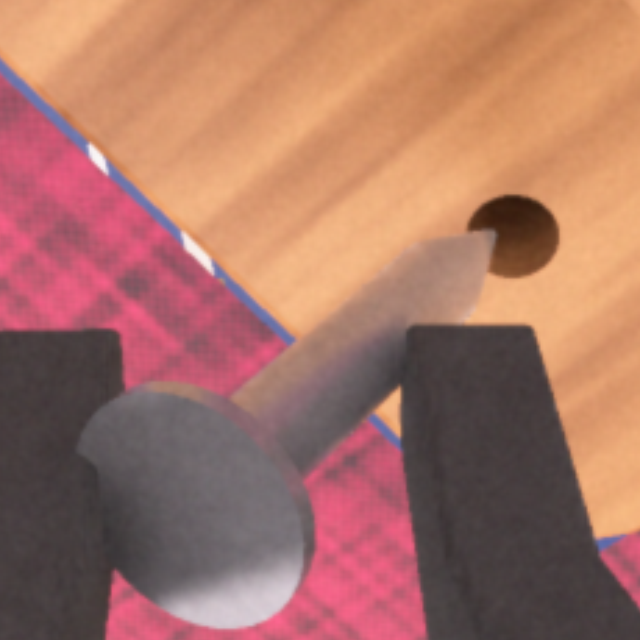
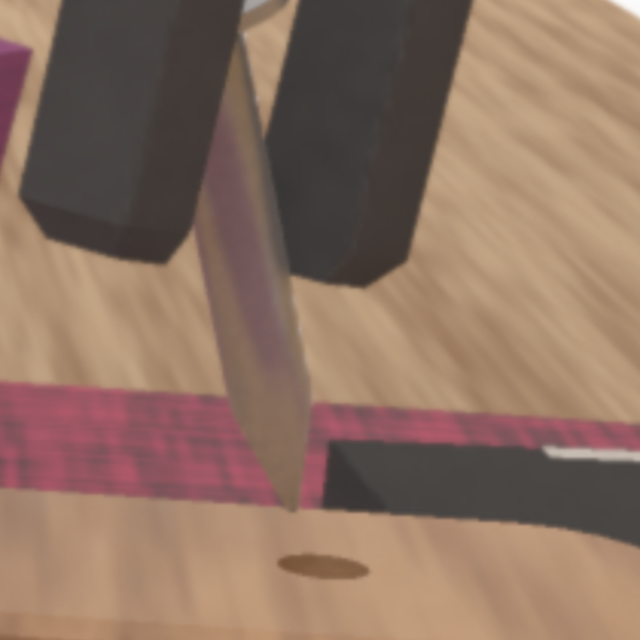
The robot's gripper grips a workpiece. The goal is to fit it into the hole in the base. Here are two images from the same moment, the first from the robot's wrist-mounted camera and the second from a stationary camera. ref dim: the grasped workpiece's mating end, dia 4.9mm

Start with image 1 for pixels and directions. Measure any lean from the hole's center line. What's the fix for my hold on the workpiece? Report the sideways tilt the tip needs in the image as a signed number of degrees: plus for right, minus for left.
-20°

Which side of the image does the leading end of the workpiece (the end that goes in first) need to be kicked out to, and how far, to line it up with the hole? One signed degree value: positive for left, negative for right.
20°

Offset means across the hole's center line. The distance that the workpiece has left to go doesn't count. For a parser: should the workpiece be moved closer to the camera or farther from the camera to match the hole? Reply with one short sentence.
It should be moved farther from the camera.

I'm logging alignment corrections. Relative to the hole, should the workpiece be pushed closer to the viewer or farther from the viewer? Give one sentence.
It should be pushed farther from the viewer.

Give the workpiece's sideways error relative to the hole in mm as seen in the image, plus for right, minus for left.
-1.3 mm

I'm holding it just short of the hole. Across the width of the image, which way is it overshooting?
To the left.

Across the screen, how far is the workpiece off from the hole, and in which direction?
1.3 mm to the left

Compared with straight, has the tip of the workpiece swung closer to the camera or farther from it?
farther

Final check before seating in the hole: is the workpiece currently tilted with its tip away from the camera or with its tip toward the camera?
It is tilted with its tip 4° away from the camera.

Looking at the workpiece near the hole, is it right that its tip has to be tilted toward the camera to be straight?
Yes
